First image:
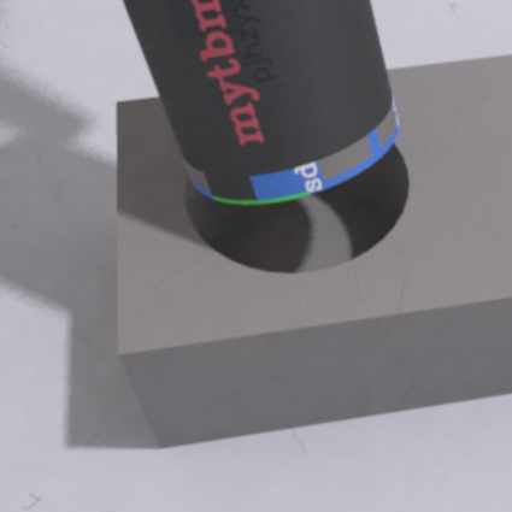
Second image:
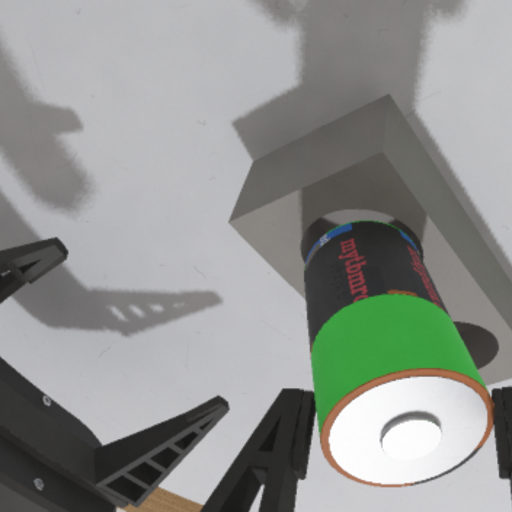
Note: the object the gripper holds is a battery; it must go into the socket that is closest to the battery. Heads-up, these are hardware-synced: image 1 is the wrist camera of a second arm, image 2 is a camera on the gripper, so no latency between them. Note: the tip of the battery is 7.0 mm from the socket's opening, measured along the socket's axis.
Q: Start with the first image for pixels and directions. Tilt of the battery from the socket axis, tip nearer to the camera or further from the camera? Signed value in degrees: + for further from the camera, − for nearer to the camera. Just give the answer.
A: -20

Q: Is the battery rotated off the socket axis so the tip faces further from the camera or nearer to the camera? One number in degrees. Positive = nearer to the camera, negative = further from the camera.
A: +20

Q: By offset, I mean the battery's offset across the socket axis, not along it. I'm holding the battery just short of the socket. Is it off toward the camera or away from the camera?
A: It's off away from the camera.

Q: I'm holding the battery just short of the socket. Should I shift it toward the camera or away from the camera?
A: I should shift it toward the camera.

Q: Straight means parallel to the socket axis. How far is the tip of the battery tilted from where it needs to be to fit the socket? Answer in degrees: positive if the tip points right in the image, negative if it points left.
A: +9°

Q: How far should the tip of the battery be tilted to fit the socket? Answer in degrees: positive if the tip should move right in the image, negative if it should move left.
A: -9°
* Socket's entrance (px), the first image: [297, 183]
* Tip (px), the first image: [295, 148]
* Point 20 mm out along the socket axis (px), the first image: [285, 89]
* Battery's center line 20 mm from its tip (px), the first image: [257, 25]
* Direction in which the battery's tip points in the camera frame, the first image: [0.21, 0.80, 0.57]
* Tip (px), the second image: [363, 273]
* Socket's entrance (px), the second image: [361, 255]
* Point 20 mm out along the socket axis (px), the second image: [355, 310]
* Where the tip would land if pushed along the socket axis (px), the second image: [365, 255]
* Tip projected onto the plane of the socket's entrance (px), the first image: [299, 179]

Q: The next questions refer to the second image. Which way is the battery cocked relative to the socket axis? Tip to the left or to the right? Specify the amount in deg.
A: Left, 11°

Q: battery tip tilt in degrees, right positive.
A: -11
